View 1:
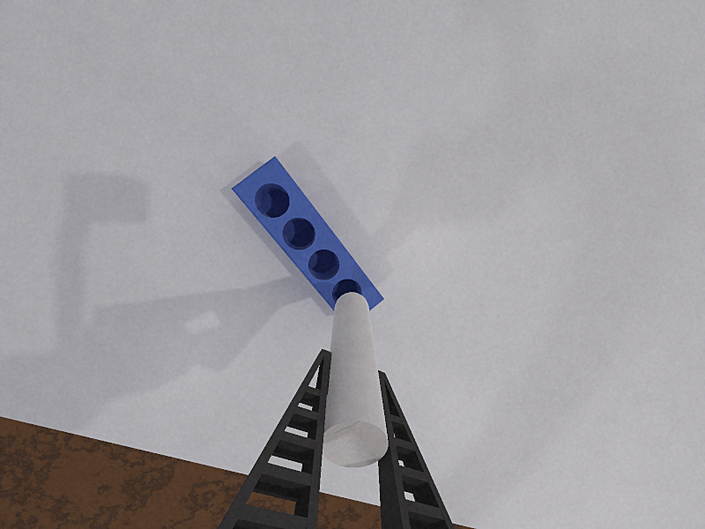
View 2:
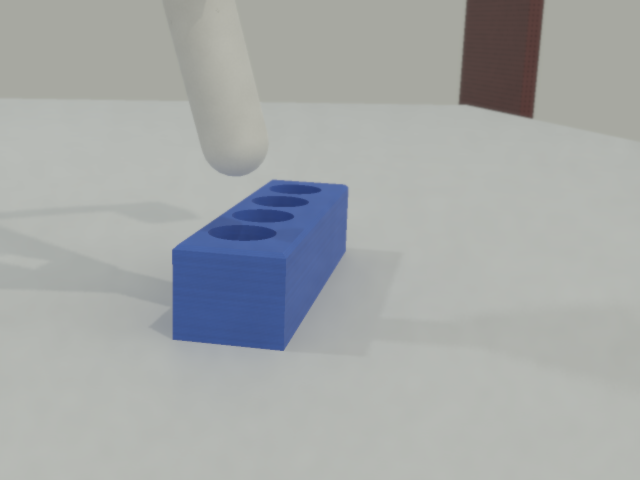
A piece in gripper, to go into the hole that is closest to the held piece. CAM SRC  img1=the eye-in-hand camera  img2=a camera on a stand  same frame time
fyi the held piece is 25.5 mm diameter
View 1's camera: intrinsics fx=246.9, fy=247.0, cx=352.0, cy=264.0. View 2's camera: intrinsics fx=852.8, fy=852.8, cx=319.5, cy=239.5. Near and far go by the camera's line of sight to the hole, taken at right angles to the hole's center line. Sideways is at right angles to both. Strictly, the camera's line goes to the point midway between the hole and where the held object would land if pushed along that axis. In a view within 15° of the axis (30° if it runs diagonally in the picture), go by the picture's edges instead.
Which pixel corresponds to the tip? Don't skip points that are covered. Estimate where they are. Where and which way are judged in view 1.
(351, 301)
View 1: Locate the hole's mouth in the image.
(347, 293)
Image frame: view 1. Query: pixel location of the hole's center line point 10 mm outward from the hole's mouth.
(349, 296)
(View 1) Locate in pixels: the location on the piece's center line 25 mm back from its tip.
(351, 318)
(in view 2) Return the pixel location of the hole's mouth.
(242, 232)
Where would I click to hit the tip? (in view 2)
(243, 174)
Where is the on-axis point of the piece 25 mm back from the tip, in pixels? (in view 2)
(226, 110)
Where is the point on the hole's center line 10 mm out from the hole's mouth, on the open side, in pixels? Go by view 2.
(242, 207)
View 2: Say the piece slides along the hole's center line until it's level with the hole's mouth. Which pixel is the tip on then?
(242, 232)
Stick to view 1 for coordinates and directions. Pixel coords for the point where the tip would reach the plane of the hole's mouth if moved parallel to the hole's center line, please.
(347, 293)
